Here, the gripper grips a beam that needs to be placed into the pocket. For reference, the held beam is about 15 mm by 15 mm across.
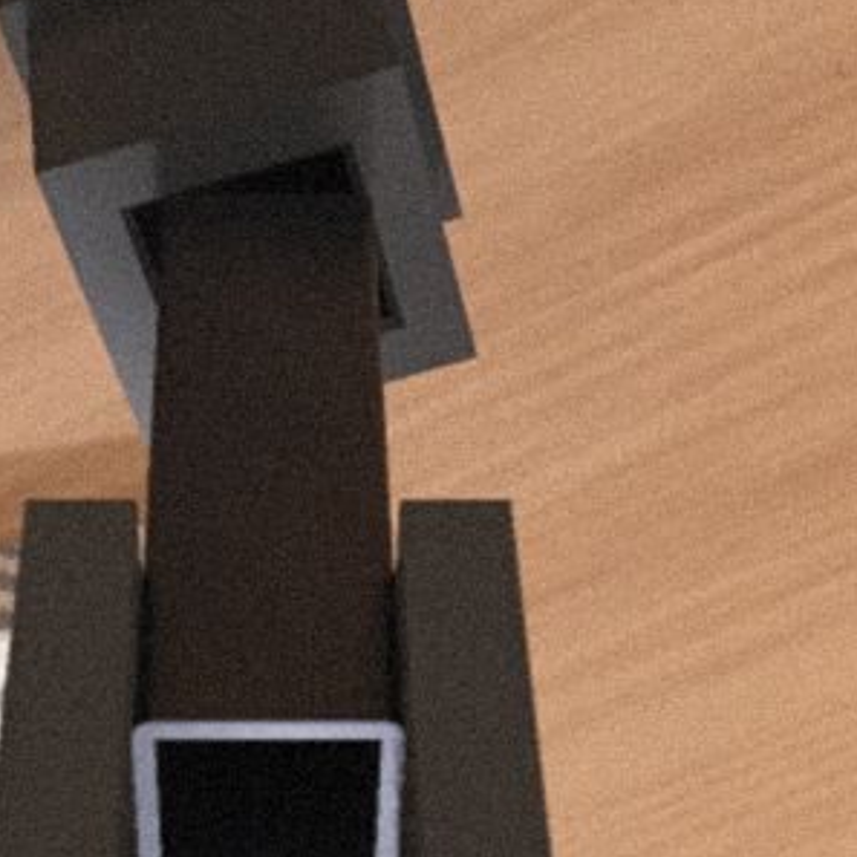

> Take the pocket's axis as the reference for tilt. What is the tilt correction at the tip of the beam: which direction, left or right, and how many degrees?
Left, 6°

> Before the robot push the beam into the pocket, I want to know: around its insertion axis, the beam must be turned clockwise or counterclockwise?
Counterclockwise

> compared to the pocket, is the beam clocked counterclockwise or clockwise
clockwise
